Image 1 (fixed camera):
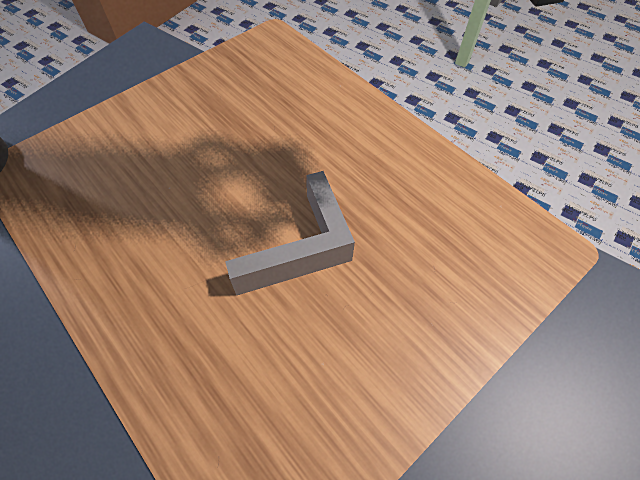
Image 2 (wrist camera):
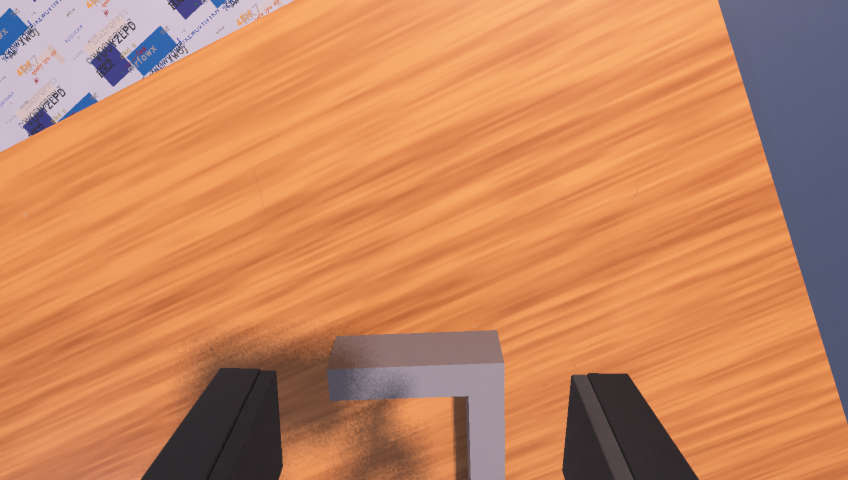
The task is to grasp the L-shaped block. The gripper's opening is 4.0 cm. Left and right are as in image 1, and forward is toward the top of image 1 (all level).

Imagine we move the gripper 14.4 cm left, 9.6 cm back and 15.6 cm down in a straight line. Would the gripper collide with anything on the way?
No
